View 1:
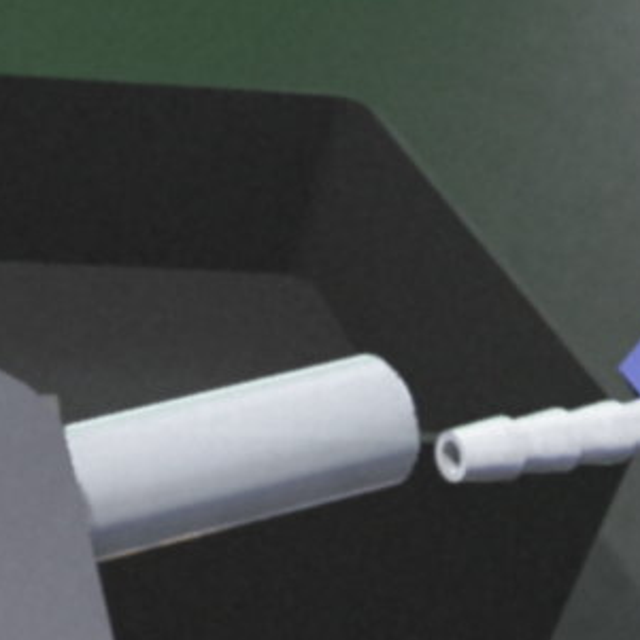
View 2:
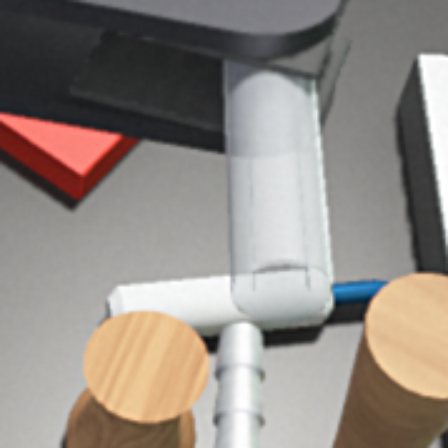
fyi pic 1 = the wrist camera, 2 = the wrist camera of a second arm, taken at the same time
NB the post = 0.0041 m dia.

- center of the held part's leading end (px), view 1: [382, 418]
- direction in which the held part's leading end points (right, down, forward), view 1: [0.95, -0.22, 0.24]
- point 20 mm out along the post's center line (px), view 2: [245, 143]
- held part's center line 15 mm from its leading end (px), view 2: [274, 163]
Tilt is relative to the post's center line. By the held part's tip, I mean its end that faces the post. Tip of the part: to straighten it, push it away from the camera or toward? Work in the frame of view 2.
Away
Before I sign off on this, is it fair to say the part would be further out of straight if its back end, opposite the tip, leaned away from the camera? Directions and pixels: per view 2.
Yes
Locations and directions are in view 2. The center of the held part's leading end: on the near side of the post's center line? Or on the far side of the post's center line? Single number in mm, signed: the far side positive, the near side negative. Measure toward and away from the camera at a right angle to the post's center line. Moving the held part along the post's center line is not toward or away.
-0.7
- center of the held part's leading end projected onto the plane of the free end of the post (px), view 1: [429, 412]
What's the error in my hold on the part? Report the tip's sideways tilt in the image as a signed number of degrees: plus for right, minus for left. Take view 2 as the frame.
3°
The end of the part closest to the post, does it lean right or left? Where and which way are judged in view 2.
It leans right.
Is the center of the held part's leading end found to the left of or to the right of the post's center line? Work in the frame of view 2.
right
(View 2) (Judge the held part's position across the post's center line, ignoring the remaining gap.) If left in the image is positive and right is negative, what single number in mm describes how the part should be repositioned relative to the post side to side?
+3.3 mm
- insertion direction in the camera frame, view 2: [0.01, 0.79, -0.61]
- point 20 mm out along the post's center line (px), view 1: [160, 499]
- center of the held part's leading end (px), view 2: [282, 294]
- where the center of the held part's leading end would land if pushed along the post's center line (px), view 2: [282, 329]
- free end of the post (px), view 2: [240, 333]
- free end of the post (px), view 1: [451, 456]
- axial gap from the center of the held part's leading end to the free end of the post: 3.4 mm
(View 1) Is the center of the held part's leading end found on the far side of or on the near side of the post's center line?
far side
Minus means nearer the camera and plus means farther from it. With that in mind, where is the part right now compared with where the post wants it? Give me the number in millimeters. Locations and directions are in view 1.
+1.6 mm
